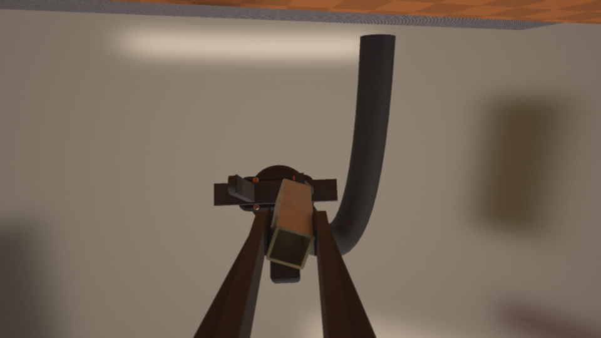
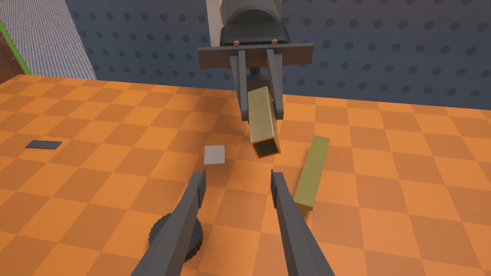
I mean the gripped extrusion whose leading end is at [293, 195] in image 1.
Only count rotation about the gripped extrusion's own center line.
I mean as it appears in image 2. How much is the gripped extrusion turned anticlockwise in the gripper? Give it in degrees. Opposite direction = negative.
18

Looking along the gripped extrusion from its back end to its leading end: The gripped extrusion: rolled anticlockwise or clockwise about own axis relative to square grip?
clockwise

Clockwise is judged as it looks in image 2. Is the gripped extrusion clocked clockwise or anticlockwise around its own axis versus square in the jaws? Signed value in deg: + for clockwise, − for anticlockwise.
-18
